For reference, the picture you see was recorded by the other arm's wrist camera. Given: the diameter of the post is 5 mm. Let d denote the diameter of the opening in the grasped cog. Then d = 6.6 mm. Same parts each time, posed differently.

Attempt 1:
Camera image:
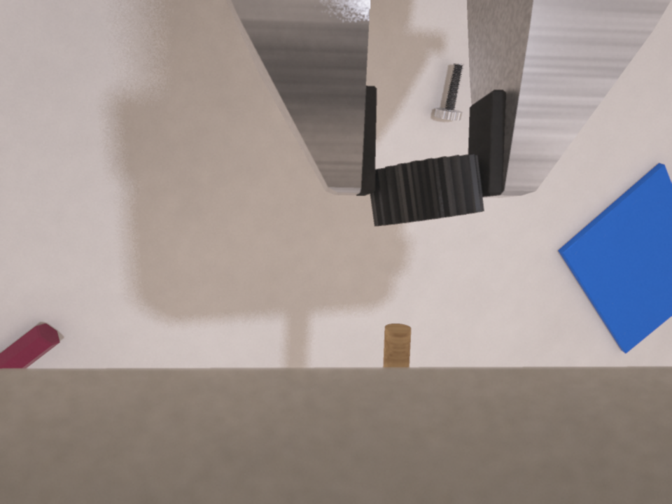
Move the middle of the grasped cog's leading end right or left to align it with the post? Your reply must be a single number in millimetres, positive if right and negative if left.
-4.5
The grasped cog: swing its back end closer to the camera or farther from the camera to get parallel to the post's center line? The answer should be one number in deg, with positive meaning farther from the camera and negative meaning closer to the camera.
-4
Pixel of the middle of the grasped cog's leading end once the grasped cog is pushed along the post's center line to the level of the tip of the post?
(422, 326)
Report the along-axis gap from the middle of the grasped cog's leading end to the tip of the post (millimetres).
20.7 mm

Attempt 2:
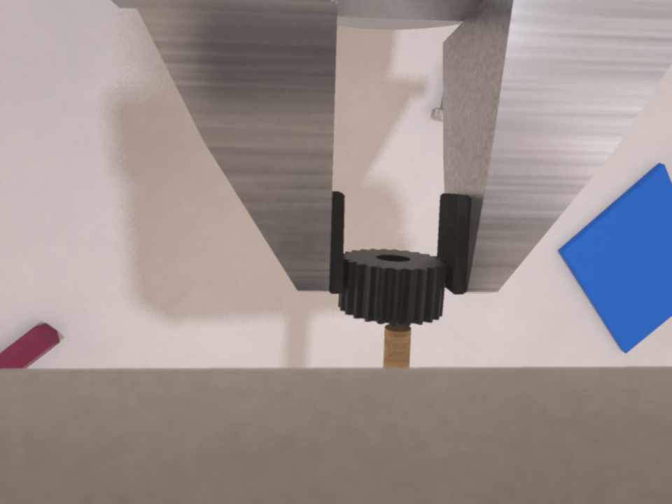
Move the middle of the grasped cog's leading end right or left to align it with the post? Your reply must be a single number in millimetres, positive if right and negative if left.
+1.7
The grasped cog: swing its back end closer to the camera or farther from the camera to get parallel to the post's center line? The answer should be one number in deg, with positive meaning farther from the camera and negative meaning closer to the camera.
0
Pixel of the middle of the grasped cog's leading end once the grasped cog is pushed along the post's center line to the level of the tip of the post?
(389, 324)
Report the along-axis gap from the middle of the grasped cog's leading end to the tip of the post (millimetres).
3.2 mm

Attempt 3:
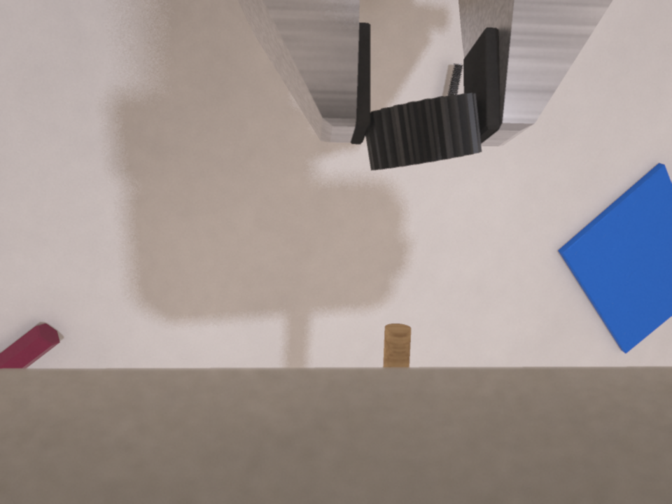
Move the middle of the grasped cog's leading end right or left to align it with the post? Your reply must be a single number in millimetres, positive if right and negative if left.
-3.5
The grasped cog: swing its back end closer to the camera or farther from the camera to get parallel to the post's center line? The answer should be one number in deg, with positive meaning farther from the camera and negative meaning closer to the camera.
+3
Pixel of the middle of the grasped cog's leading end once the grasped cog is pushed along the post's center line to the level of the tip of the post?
(416, 325)
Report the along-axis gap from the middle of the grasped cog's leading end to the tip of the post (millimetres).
31.1 mm

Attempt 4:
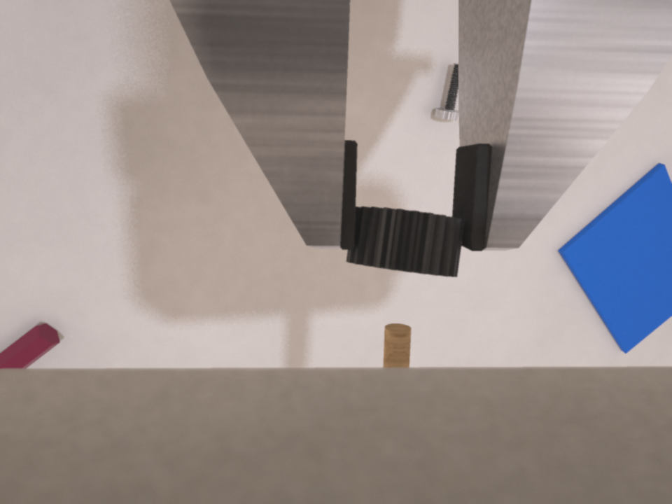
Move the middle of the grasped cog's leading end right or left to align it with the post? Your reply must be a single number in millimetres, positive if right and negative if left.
0.0
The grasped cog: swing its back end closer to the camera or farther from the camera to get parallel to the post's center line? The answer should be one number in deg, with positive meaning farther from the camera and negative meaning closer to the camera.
-10
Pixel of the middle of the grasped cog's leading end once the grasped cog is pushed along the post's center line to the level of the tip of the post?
(397, 332)
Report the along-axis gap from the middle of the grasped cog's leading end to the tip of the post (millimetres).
11.8 mm

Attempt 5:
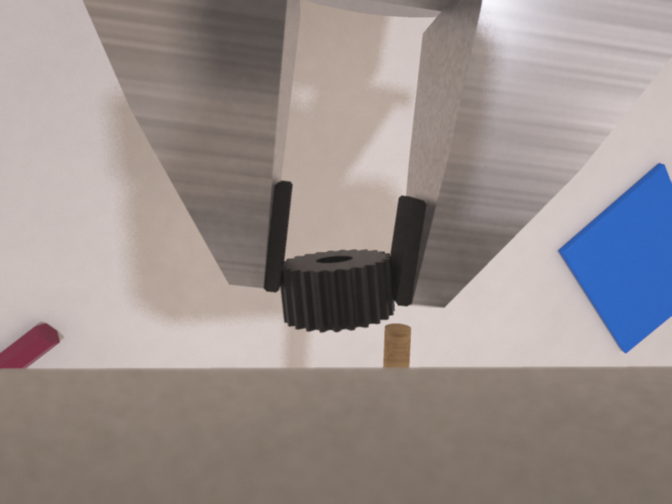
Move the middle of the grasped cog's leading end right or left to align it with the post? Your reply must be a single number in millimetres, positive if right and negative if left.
+10.9
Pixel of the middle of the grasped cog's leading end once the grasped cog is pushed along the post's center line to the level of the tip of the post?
(338, 334)
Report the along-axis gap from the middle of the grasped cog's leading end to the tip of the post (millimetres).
3.9 mm

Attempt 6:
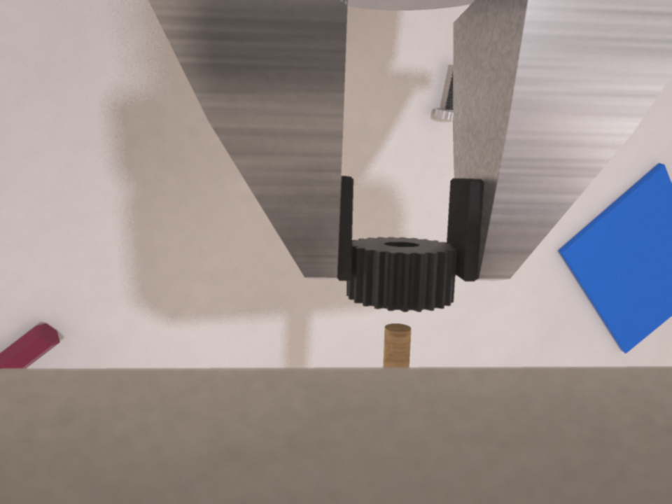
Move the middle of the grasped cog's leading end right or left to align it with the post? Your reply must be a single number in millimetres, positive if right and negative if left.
0.0
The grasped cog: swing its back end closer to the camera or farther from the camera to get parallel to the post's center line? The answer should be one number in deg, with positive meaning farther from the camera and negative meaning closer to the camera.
0
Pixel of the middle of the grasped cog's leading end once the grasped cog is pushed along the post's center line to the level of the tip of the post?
(397, 327)
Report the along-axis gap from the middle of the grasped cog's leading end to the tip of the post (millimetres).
6.1 mm

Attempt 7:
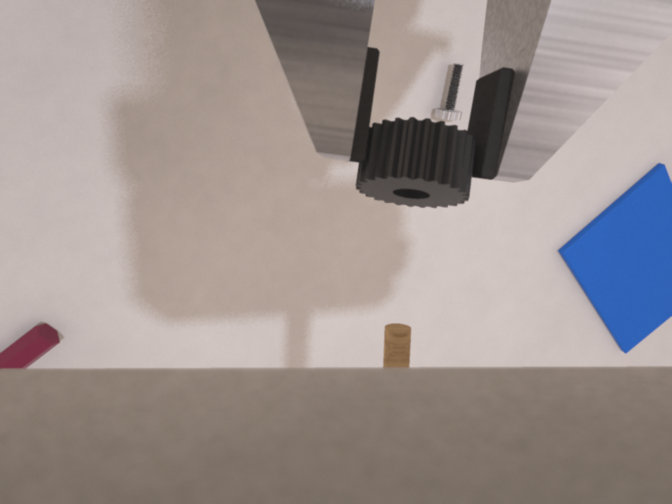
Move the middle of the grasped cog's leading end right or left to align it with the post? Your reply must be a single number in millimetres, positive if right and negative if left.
-1.3
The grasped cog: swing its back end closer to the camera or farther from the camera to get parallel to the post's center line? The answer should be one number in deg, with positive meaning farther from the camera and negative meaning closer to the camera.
-17
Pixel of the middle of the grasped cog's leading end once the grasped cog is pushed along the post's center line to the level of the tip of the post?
(404, 331)
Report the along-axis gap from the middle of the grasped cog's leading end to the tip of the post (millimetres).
25.3 mm

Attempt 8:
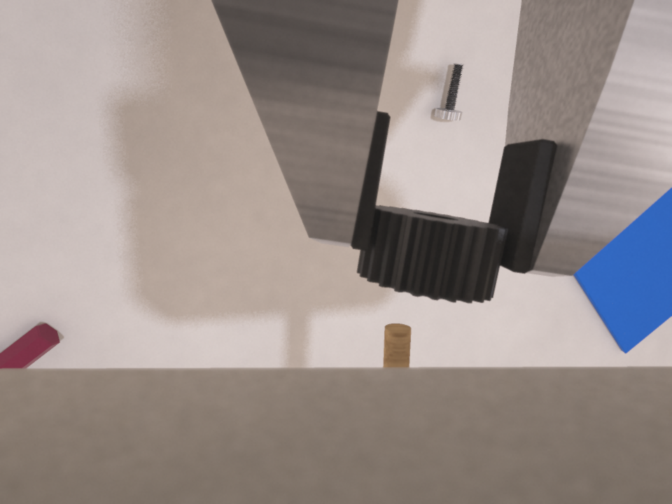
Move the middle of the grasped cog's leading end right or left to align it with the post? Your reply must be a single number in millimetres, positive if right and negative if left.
-3.8
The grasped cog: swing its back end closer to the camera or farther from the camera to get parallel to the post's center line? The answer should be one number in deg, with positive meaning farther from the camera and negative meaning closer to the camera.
-1
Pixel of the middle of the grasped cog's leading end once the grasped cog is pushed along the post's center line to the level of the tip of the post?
(418, 366)
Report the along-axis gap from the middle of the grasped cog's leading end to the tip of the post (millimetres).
13.1 mm
